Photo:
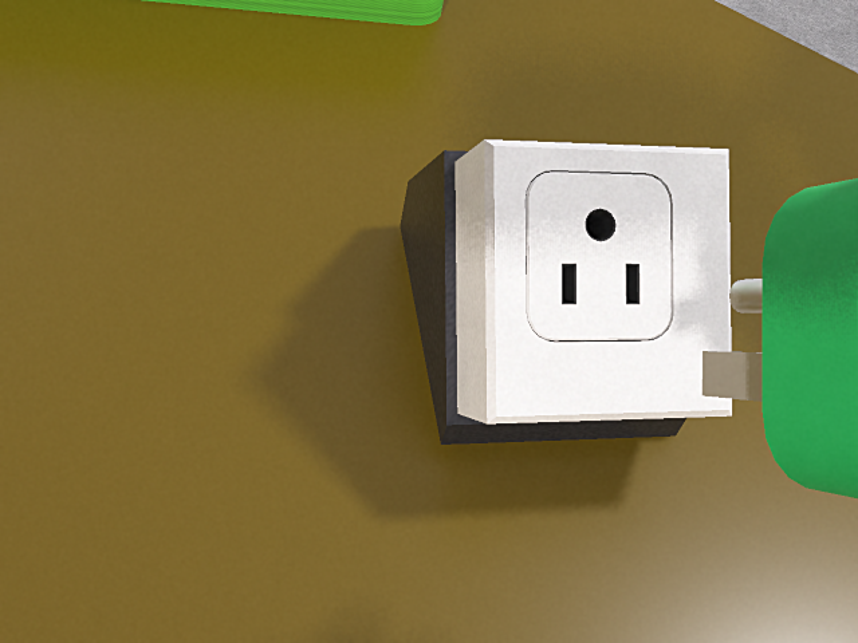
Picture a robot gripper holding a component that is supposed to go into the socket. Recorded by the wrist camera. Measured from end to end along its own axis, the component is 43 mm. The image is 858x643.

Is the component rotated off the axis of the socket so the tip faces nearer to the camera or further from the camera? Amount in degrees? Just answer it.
Nearer, 10 deg

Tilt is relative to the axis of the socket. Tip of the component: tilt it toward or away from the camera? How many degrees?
Away, 10°

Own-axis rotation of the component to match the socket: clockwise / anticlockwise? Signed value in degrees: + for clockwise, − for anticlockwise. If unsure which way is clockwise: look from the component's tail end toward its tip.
-1

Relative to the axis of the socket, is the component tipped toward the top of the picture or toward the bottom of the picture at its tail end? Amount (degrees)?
Down, 1 deg

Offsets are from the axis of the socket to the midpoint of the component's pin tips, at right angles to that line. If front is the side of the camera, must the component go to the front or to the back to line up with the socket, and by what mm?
To the front, 2.8 mm.
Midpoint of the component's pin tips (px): (739, 337)
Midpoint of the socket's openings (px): (600, 256)
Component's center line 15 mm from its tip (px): (822, 337)
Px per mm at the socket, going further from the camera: 5.0
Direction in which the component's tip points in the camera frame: [-0.39, 0.01, 0.92]
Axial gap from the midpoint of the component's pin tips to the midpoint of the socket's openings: 39.8 mm
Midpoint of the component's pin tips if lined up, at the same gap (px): (712, 233)
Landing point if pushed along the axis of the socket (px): (622, 336)
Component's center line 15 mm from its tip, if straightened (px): (804, 337)
